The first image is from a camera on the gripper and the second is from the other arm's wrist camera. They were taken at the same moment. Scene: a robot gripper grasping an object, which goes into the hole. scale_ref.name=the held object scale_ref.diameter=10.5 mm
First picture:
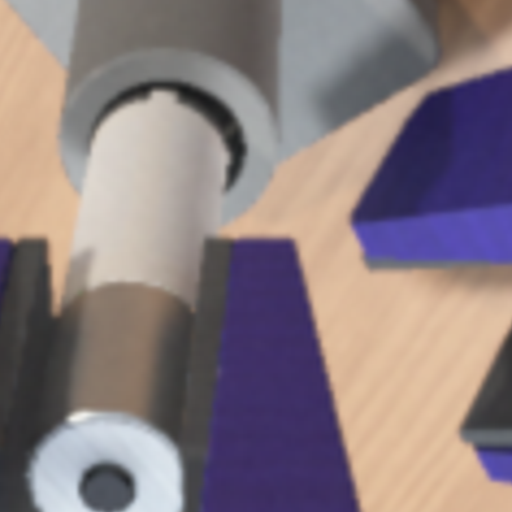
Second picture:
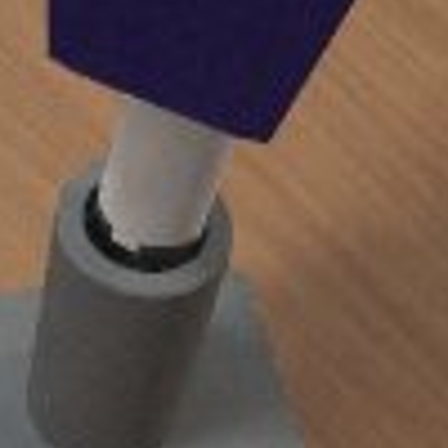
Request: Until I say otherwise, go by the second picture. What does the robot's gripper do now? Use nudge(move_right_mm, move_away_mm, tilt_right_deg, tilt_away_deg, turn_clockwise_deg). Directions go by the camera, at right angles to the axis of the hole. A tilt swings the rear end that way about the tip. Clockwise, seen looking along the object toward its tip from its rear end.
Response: nudge(-0.2, -0.5, -3, -1, 0)
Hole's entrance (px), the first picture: [168, 148]
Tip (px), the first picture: [160, 149]
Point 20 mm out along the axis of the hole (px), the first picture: [155, 294]
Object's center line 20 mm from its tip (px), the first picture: [139, 283]
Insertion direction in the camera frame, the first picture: [-0.02, -0.61, 0.80]
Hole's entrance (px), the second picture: [145, 220]
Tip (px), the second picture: [149, 214]
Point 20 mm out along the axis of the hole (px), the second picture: [178, 80]
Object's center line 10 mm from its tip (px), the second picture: [171, 147]
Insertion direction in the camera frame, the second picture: [-0.03, 0.48, 0.87]
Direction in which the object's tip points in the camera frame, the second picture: [-0.08, 0.48, 0.87]
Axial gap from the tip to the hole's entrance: 0.4 mm
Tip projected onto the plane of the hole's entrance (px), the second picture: [148, 217]
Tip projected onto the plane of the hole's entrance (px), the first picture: [160, 146]

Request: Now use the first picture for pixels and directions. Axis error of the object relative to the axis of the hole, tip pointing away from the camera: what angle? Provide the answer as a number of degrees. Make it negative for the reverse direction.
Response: 3
